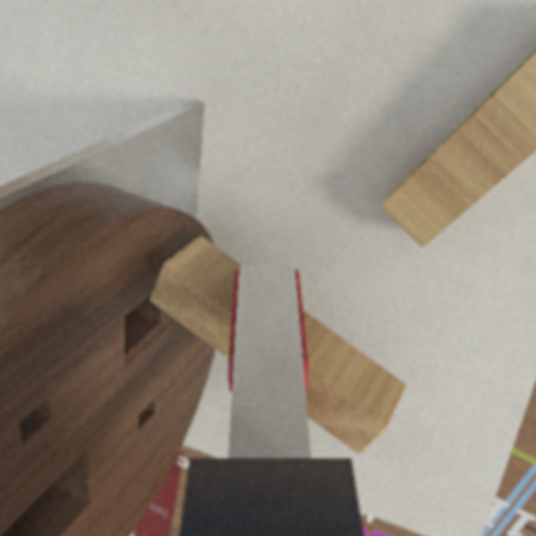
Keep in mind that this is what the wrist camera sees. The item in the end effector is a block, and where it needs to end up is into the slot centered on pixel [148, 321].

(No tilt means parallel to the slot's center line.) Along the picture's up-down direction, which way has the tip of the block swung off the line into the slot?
Upward

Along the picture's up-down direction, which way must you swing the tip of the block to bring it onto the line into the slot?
Downward

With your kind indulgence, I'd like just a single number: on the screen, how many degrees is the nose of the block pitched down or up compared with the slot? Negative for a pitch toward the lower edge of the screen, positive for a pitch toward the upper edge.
+14°

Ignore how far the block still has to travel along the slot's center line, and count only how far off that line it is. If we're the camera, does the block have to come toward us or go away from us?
away from us

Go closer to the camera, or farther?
Farther.

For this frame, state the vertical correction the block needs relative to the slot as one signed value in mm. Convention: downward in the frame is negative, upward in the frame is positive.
-18.1 mm

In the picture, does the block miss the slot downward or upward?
It misses upward in the picture.

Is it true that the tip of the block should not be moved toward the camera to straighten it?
Yes
